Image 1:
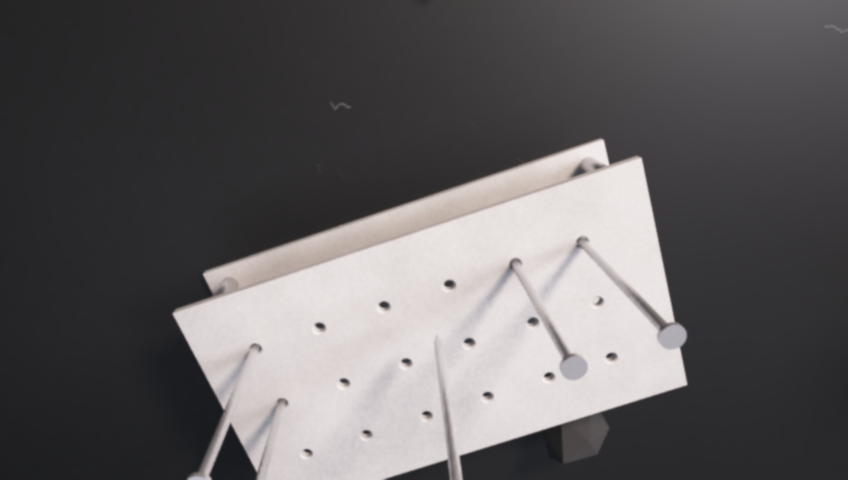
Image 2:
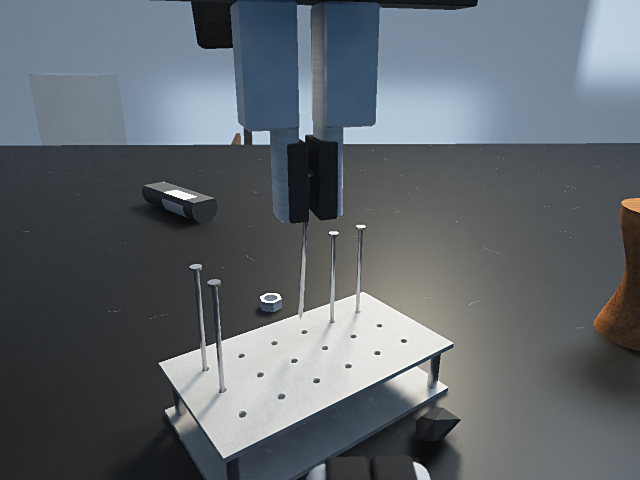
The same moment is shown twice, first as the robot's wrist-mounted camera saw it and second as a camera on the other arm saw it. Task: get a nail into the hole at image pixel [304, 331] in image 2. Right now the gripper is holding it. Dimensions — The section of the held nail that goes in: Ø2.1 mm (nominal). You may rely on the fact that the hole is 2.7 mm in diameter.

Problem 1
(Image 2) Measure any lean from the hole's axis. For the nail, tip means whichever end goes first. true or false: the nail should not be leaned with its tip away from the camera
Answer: true
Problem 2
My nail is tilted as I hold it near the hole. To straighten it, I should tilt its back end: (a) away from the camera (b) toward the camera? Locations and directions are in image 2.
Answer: a
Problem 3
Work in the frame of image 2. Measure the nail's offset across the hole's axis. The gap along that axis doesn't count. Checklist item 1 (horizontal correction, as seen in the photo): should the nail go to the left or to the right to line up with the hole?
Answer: Right
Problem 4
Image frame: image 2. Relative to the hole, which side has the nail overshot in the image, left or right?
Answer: Left
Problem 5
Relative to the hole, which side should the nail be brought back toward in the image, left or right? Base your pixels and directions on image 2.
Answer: Right
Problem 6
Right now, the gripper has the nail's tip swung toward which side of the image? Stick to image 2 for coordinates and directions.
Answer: Left
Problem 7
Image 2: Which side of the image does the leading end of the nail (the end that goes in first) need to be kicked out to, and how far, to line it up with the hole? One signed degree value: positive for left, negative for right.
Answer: -2.7°
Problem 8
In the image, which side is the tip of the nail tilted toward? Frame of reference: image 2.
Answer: Left
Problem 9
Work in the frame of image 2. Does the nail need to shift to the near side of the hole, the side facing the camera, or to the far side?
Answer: far
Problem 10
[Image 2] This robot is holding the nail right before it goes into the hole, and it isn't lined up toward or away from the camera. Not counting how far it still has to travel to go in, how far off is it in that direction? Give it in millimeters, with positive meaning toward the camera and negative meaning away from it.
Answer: +7.8 mm
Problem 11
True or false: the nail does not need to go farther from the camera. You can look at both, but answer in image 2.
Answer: False
